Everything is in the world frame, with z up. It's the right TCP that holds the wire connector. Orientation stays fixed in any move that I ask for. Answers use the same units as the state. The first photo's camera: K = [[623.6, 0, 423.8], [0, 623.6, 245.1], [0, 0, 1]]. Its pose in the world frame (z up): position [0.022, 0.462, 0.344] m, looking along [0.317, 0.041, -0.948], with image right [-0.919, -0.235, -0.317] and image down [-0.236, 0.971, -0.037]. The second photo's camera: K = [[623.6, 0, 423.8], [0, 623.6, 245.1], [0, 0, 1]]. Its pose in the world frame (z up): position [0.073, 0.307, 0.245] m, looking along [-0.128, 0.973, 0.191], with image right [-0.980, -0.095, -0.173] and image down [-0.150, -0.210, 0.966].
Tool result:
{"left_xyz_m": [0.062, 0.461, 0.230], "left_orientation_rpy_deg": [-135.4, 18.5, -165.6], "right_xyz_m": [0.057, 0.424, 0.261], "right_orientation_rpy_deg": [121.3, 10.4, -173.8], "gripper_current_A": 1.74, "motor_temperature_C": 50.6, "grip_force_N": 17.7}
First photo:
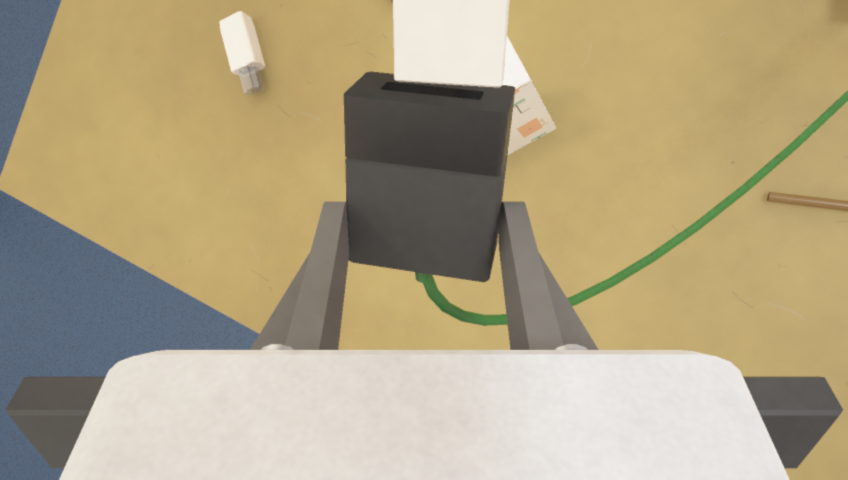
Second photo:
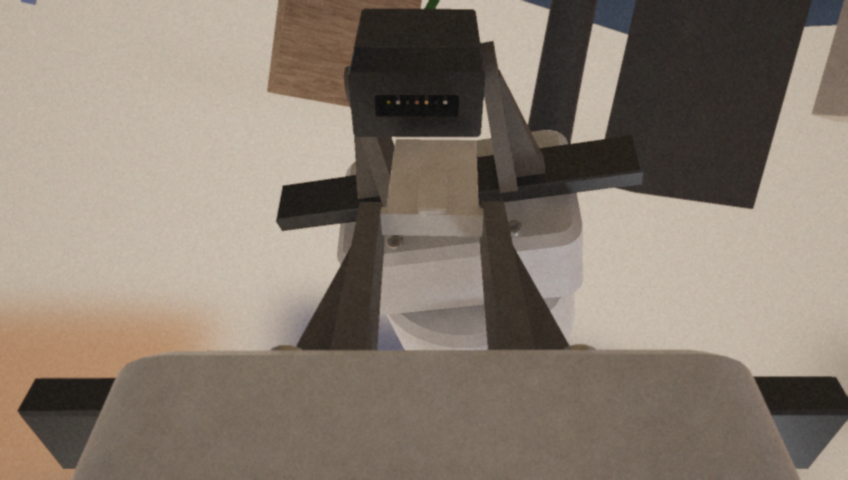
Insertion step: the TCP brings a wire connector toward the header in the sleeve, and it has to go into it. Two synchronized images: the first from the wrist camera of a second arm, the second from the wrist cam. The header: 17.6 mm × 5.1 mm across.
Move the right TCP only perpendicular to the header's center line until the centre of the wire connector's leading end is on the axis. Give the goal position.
[0.062, 0.421, 0.255]

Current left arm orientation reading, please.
[-135.4, 18.5, -165.6]
